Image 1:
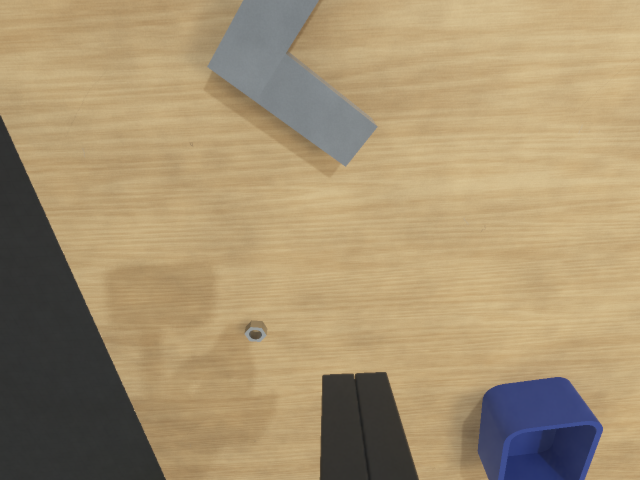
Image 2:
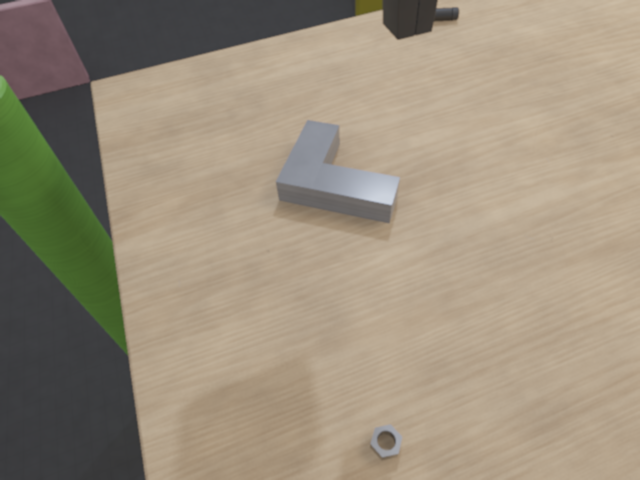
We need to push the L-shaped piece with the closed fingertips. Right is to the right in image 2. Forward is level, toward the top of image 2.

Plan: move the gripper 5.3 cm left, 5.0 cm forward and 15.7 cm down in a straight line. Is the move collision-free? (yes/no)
no
